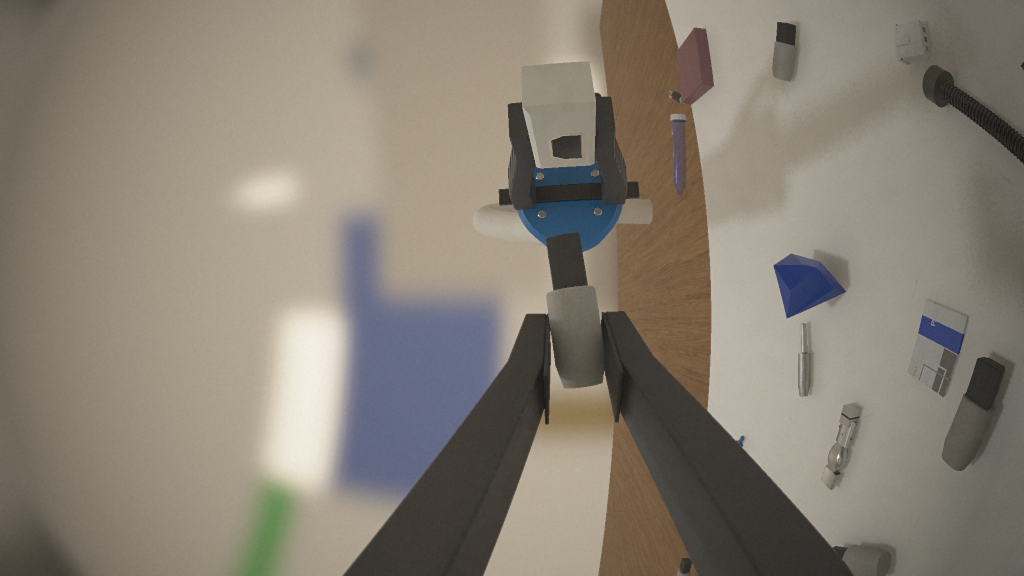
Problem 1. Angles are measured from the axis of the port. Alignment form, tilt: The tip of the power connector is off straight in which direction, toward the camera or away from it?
The tip is off straight by 5° toward the camera.
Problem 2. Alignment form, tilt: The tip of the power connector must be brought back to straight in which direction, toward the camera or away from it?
The tip must be brought back 5° away from the camera.
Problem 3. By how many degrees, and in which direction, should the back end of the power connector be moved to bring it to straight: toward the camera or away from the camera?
5°, toward the camera
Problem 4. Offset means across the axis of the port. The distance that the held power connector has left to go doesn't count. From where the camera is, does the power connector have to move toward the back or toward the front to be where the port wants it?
back
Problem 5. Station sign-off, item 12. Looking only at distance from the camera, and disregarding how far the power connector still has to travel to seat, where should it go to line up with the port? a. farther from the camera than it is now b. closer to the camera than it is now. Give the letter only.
a
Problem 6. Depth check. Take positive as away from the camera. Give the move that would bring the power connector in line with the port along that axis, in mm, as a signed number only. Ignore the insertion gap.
+1
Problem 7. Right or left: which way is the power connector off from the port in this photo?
It's off to the left.
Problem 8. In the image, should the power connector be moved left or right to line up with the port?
Right
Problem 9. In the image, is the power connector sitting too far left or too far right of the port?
Left
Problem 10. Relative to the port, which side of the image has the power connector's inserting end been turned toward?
Left
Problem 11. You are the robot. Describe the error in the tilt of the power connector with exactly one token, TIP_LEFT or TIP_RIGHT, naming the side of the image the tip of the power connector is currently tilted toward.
TIP_LEFT
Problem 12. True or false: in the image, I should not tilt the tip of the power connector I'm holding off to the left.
True
